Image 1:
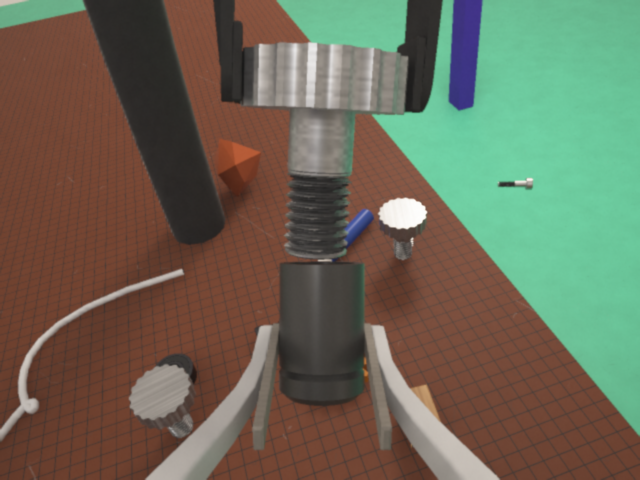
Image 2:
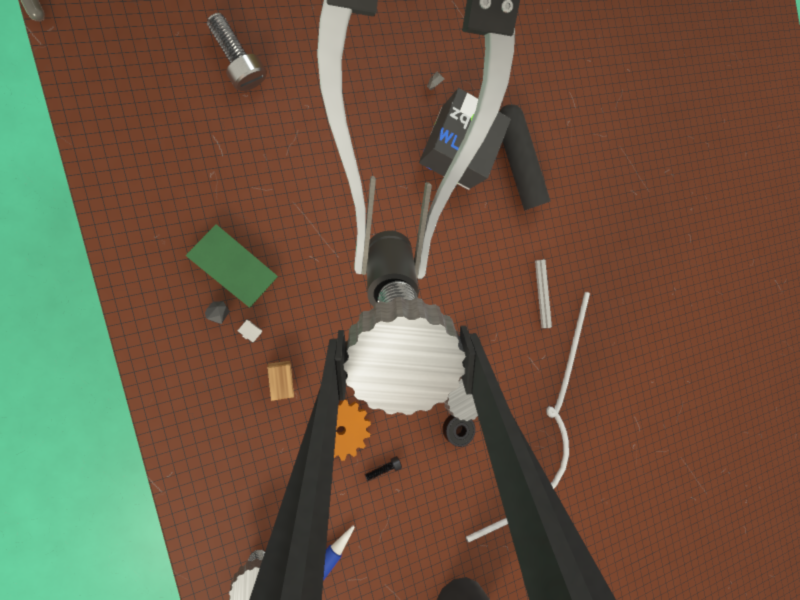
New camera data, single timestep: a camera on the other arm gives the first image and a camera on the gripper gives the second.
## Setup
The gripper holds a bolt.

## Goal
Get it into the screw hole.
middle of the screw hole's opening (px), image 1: (321, 263)
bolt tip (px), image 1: (315, 252)
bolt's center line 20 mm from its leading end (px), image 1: (319, 171)
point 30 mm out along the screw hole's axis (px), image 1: (321, 143)
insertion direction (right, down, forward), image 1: [0.00, 1.00, -0.01]
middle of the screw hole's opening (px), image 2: (393, 293)
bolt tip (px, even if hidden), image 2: (397, 297)
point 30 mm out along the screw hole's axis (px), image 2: (398, 348)
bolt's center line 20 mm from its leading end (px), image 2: (400, 324)
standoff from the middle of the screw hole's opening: 2.7 mm
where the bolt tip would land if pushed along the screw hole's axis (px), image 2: (397, 293)
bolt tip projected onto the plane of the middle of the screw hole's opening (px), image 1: (315, 263)

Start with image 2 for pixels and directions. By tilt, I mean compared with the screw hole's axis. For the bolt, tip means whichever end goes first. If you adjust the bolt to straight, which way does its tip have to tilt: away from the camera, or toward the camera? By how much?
Toward the camera, 13 degrees

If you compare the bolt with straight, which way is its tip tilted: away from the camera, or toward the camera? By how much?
Away from the camera, 13 degrees
